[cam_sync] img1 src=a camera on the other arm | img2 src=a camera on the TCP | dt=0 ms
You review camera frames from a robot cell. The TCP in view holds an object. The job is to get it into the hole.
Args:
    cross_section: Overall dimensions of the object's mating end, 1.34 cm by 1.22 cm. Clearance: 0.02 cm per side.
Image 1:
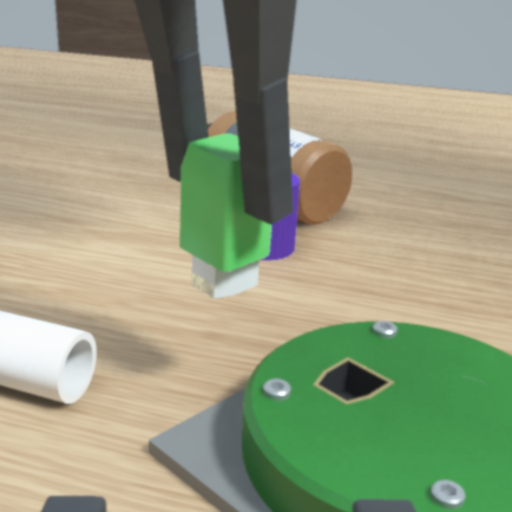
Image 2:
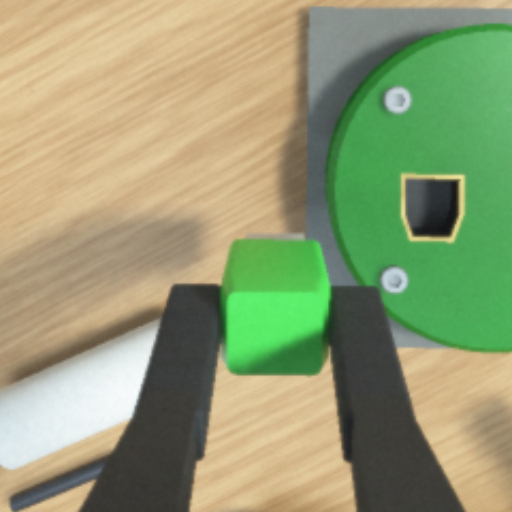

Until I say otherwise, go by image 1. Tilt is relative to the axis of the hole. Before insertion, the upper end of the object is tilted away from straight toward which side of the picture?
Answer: Right
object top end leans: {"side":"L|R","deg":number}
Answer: {"side":"R","deg":1.6}
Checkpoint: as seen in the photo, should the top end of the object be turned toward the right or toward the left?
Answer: left
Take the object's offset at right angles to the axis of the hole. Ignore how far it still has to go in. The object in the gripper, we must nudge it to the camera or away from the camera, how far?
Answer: To the camera, 16.5 mm.
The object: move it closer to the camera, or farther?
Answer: Closer
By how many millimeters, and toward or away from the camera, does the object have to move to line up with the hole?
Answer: 16.5 mm toward the camera.
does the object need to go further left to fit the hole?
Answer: no
